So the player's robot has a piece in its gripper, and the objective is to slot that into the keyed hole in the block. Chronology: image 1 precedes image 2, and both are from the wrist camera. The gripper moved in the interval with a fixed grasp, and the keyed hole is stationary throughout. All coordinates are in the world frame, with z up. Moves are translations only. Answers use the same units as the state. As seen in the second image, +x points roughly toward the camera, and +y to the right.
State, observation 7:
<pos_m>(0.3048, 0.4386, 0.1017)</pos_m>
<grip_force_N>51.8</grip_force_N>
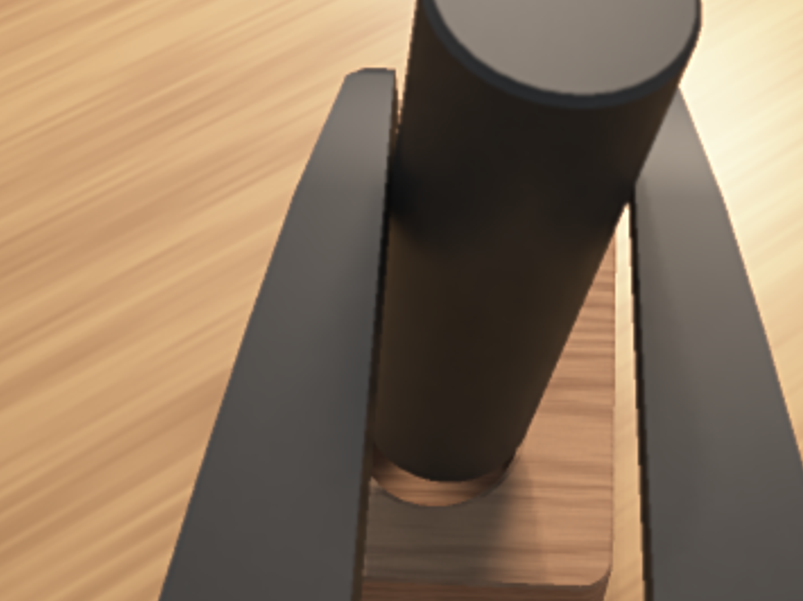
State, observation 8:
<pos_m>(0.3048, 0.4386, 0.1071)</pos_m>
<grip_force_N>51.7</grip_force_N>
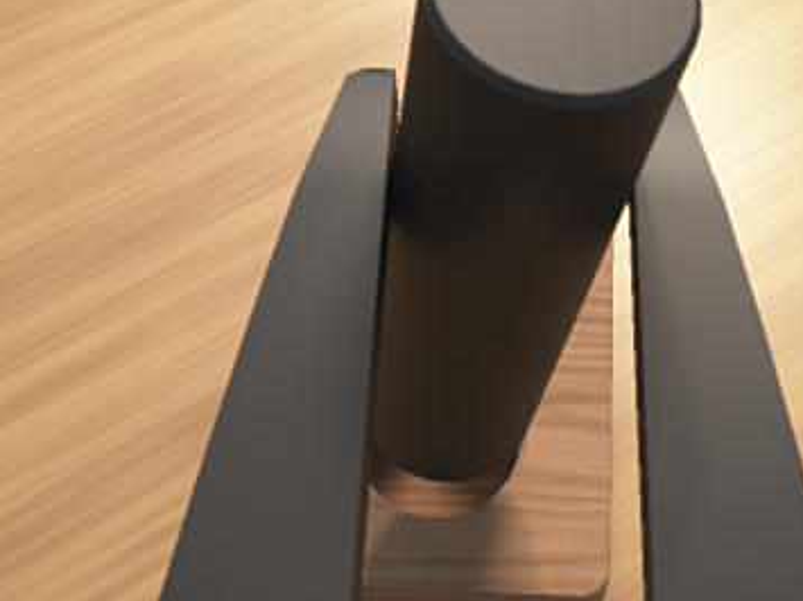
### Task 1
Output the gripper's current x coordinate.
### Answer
0.3048

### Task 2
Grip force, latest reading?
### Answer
51.7 N

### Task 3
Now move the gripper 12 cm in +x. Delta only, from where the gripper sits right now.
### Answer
(0.1200, 0.0000, 0.0000)

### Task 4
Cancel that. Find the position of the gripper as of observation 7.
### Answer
(0.3048, 0.4386, 0.1017)
